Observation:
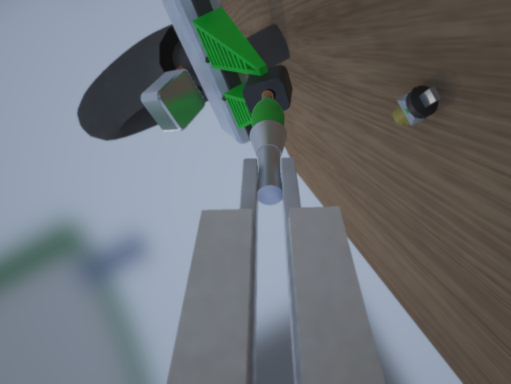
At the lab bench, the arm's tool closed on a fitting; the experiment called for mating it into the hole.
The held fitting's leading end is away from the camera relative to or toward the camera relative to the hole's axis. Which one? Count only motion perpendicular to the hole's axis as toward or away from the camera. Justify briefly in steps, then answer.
Tip at (267, 95), hole at (269, 94)
Gap along the axis ≈ 11.1 mm
Pushed straight in, it lands at (269, 87)
Its miss has a component of 7.0 px toward the camera
Scale that way ≈ 1.52 px/mm
Offset = 7.0 / 1.52 = 4.6 mm
So: toward
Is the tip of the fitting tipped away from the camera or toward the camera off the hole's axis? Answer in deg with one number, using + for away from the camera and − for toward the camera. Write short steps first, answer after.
Tip at (267, 95)
50 mm back along its center line: (268, 142)
If it were straight, that would be at (254, 142)
The difference has a component of 3.6 px toward the camera
At about 1.76 px/mm, that's 3.6 / 1.76 = 2.0 mm
Its tail end leans asin(2.0 / 50) = 2° that way, so its tip points away from the camera
So: 2
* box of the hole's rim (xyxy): [263, 88, 276, 100]
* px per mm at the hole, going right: 1.6
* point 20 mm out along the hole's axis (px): (265, 110)
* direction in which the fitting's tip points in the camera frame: [-0.01, -0.67, 0.74]
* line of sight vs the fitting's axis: 25 deg
